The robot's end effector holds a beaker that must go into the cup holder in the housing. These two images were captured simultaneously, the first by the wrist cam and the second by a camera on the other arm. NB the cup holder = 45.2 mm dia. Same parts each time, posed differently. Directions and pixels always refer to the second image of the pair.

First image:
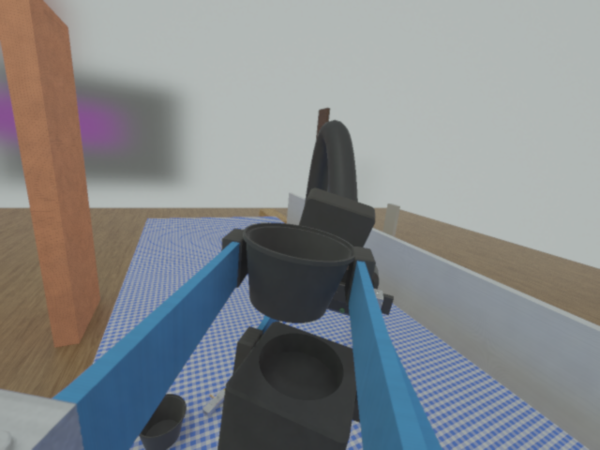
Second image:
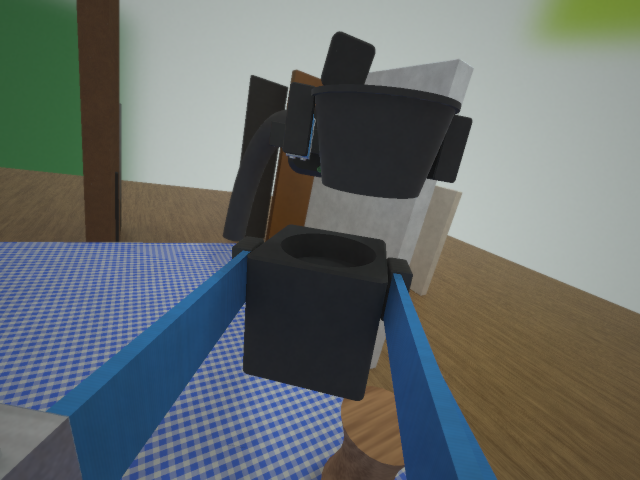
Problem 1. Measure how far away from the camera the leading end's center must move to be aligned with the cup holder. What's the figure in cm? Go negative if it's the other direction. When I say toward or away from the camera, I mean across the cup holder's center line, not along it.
0.43
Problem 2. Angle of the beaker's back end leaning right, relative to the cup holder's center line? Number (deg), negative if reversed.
0
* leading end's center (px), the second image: (369, 188)
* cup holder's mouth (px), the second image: (328, 247)
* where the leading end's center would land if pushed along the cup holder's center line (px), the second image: (358, 255)

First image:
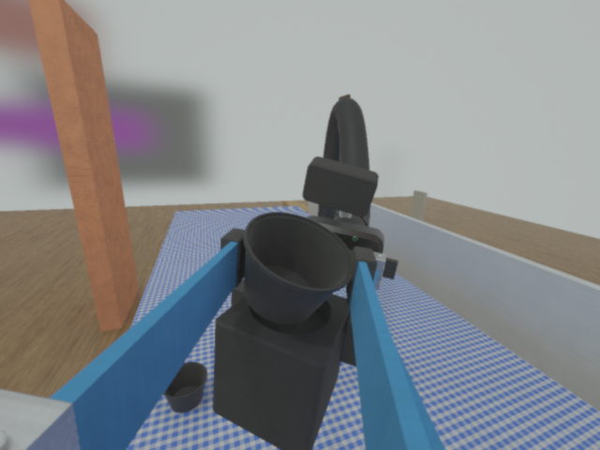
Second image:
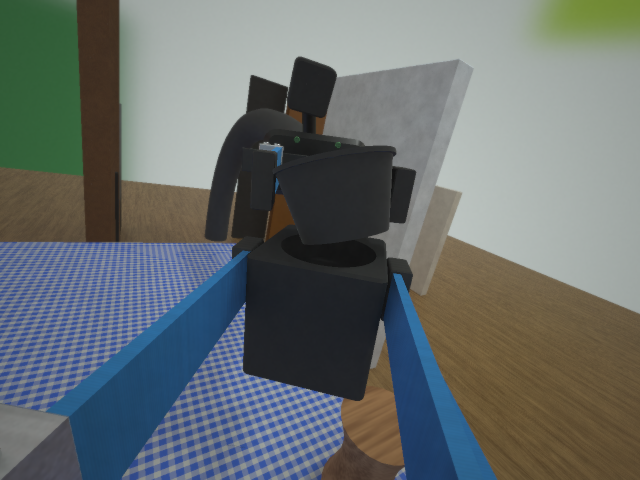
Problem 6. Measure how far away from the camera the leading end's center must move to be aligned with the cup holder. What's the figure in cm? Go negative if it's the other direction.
-0.07
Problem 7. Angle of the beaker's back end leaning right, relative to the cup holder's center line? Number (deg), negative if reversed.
-17
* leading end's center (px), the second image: (345, 235)
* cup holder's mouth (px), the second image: (328, 247)
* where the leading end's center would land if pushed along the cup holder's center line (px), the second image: (343, 249)
